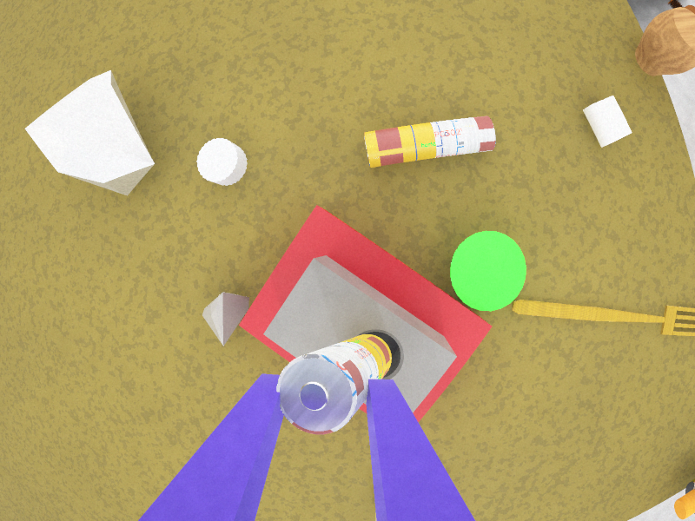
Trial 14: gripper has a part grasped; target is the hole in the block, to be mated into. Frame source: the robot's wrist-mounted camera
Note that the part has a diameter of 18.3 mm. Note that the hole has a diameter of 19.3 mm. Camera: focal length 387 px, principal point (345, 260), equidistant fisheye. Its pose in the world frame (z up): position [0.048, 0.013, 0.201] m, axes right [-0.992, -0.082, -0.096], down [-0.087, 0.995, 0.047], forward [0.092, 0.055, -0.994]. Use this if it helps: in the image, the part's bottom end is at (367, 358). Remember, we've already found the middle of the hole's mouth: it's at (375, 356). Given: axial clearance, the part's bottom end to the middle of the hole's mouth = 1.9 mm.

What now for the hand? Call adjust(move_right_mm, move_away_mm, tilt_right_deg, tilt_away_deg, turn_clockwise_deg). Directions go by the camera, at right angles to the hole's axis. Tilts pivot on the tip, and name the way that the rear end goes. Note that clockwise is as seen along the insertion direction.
adjust(2.9, -0.2, 9, 9, 0)

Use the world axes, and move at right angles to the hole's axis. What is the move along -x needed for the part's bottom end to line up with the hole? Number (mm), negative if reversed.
3

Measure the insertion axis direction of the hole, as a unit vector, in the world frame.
[0.00, 0.00, -1.00]

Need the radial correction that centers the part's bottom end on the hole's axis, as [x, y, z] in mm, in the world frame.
[-2.9, -0.2, 0.0]

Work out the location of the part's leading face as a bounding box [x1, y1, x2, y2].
[344, 334, 391, 381]

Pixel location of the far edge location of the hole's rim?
(372, 380)

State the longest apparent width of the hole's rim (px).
50

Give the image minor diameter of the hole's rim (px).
47

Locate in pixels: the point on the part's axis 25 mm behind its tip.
(353, 368)

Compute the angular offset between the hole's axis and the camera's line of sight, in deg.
17

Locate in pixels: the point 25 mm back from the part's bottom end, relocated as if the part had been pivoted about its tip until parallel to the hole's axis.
(364, 381)

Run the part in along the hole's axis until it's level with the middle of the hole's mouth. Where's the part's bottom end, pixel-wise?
(367, 356)

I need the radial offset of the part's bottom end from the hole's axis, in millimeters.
3
